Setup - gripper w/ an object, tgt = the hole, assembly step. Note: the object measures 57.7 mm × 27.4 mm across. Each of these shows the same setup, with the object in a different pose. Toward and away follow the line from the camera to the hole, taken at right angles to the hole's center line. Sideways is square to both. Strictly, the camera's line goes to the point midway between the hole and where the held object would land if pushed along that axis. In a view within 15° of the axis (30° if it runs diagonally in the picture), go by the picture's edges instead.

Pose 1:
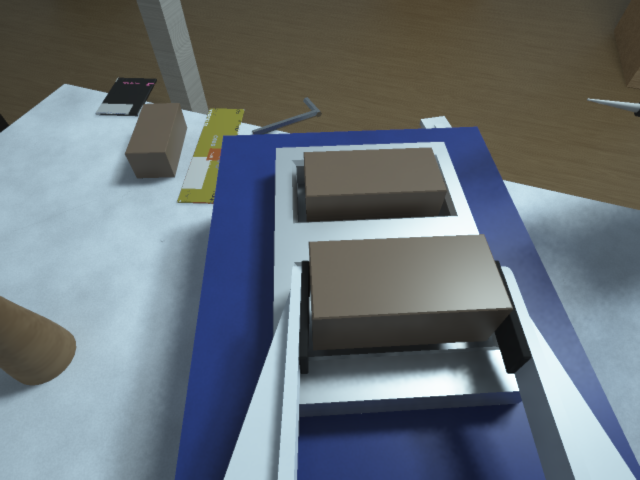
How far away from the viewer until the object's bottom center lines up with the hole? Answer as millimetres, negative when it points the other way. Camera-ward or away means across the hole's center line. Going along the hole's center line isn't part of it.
2

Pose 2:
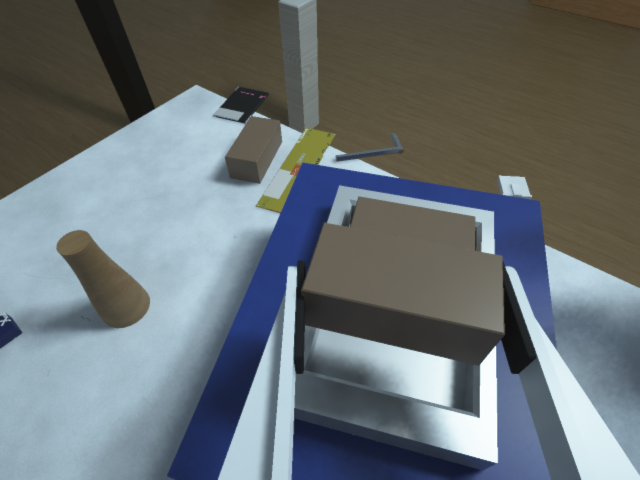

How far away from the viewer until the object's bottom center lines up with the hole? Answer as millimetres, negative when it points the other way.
0

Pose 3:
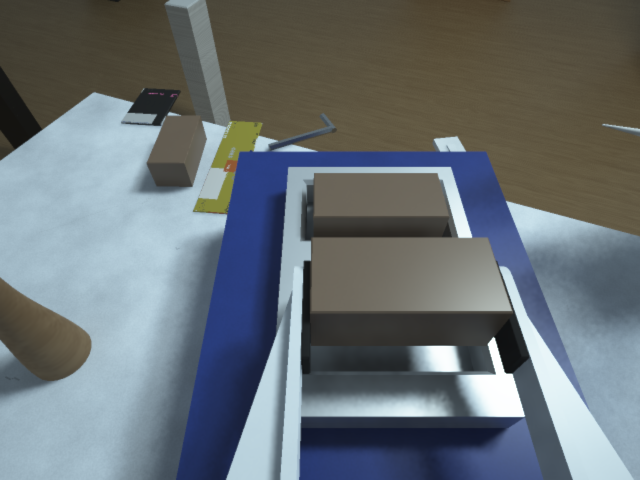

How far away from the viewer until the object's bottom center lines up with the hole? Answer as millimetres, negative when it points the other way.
0

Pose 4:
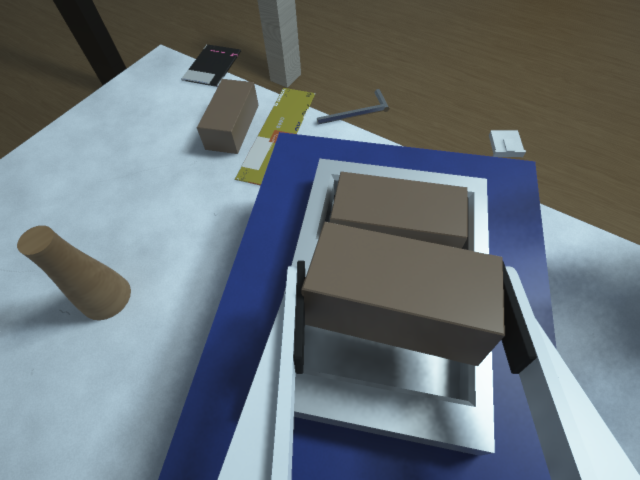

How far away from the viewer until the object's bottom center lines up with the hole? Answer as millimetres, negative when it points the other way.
-4
